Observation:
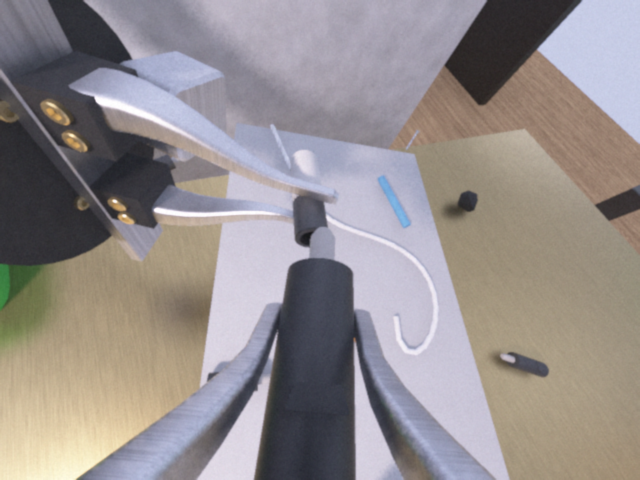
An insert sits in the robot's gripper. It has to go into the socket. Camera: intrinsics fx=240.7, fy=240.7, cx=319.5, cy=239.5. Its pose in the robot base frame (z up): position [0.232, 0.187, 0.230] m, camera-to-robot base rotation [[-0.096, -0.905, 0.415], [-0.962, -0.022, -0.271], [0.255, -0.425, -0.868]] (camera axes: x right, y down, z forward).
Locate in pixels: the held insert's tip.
(323, 231)

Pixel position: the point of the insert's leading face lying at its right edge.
(331, 231)

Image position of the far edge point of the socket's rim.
(313, 245)

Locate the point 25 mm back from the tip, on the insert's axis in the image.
(317, 311)

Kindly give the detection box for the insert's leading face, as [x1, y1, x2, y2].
[316, 226, 331, 236]

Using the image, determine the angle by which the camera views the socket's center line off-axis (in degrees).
56

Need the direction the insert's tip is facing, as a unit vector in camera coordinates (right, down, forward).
[0.07, -0.82, 0.57]

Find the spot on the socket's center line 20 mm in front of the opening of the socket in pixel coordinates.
(318, 295)

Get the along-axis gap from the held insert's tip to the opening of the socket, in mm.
2.5

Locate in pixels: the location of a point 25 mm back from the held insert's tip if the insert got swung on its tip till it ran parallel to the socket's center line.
(335, 312)

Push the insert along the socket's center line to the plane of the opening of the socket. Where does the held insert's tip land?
(322, 225)

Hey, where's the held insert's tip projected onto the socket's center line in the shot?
(312, 245)

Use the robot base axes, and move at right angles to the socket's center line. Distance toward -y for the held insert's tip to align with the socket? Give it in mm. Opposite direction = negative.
-1.8

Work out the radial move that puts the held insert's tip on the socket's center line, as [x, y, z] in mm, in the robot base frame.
[-1.2, 1.8, -7.6]

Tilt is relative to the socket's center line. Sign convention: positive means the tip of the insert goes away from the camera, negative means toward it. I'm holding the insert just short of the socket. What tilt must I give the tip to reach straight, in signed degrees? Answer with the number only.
-2

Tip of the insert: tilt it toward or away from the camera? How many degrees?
Toward, 2°

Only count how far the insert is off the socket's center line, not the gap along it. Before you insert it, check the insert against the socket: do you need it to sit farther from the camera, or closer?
Farther

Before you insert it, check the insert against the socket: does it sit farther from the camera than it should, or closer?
Closer

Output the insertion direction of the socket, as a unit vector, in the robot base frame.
[0.99, -0.03, -0.16]

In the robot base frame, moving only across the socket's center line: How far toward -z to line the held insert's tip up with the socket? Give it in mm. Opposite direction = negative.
7.6

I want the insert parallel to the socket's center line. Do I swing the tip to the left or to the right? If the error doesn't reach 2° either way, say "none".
Left

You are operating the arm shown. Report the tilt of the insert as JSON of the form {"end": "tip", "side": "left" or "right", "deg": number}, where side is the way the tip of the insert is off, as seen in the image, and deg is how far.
{"end": "tip", "side": "right", "deg": 10}
